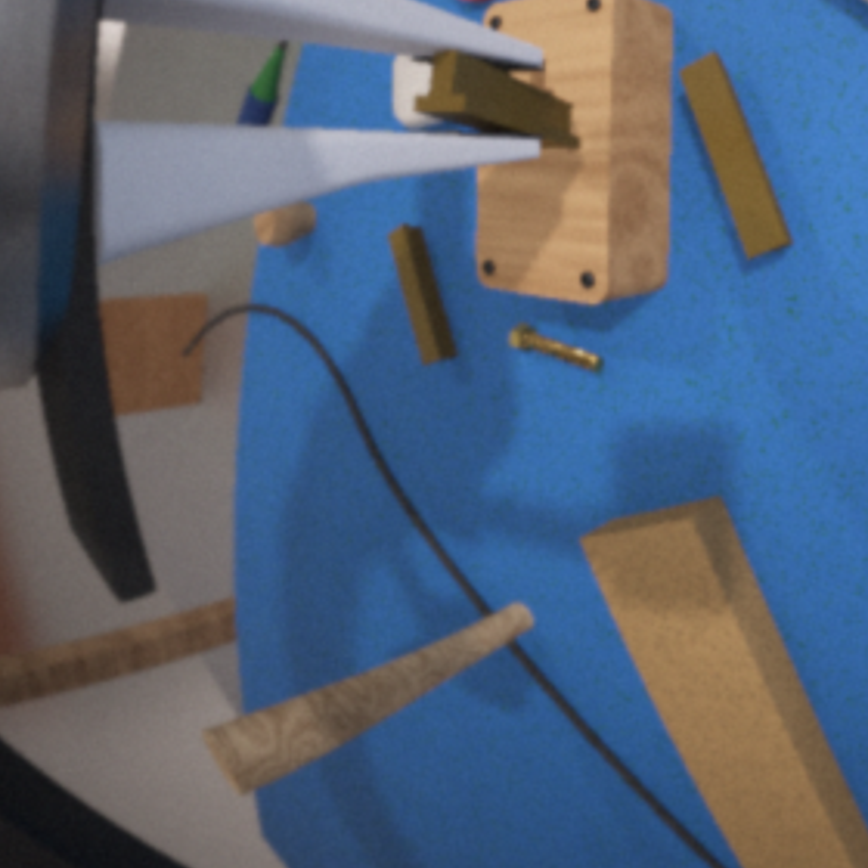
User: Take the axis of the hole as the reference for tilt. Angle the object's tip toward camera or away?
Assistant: toward

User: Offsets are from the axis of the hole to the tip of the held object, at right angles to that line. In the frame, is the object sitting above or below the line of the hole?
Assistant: Below

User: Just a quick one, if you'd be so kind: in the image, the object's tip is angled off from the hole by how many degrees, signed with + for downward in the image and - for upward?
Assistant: +7°

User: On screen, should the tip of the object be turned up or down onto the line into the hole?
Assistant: up

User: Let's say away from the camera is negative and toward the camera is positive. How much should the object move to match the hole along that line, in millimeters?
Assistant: -17.2 mm
